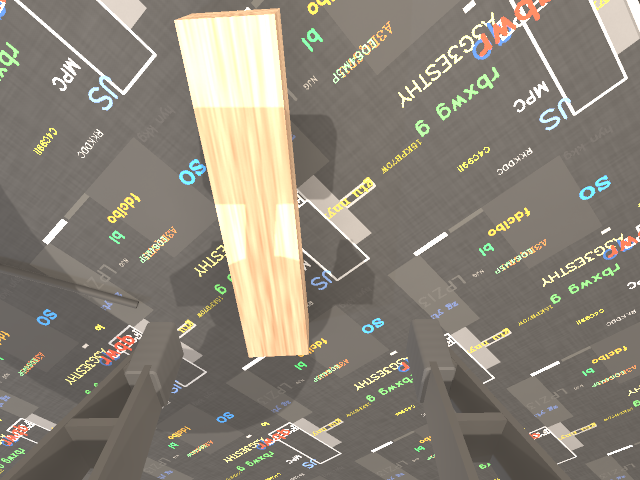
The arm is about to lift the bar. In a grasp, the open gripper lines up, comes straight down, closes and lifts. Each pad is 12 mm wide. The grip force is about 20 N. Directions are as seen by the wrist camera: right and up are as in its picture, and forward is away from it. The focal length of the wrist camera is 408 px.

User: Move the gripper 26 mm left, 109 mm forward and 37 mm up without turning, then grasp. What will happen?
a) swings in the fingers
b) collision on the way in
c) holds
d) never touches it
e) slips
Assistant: c
